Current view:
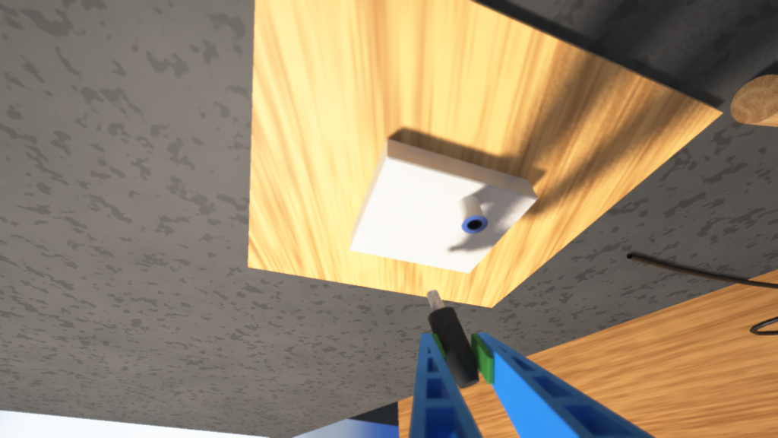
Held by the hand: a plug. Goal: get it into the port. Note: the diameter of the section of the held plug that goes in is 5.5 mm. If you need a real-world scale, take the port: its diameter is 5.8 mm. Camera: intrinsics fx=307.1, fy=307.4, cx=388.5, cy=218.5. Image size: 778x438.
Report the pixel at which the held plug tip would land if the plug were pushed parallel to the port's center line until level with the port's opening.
(429, 278)

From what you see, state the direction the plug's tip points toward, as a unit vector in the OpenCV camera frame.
[-0.26, -0.71, 0.66]

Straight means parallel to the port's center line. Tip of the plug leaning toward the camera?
Yes

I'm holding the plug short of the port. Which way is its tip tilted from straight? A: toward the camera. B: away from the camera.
A

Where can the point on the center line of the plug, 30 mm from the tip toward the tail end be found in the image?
(459, 359)

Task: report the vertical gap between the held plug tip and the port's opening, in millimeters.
7 mm

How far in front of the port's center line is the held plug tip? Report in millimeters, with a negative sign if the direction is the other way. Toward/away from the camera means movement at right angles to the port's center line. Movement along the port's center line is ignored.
-32

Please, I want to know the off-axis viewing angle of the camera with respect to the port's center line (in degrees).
49°

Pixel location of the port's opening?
(474, 224)

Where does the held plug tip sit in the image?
(431, 291)

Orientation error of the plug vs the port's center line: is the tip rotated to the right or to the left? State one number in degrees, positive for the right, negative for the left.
-14

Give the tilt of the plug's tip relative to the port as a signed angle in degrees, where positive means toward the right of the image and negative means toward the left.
-14°
